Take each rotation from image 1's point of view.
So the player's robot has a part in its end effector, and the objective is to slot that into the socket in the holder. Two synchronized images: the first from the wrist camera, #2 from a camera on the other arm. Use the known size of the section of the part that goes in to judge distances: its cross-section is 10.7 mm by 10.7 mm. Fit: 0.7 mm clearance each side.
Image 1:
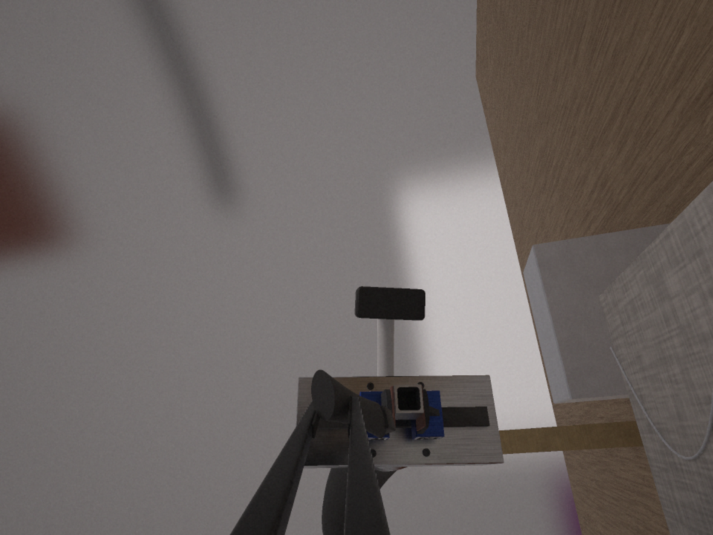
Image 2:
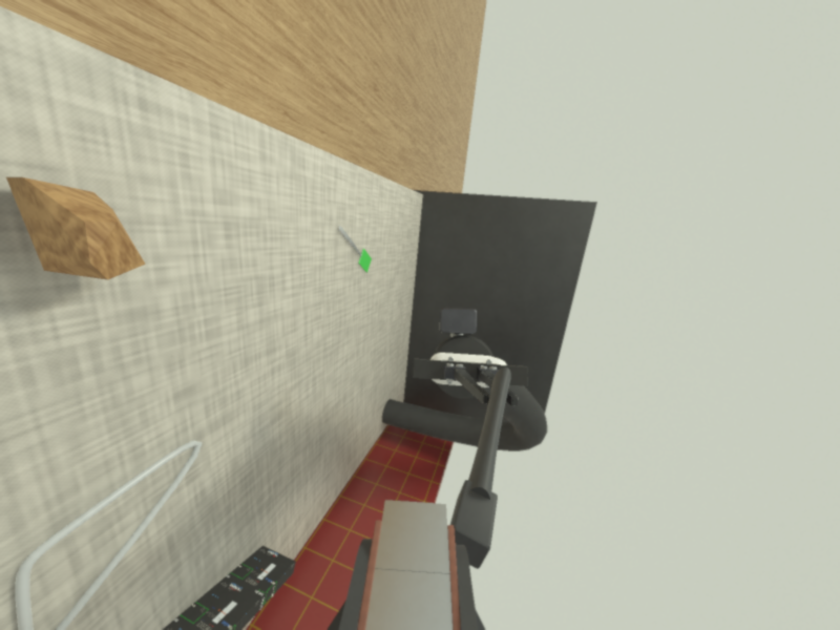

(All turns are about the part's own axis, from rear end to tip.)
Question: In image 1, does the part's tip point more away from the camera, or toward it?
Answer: Away
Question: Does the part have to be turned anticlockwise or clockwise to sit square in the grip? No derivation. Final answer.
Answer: Clockwise
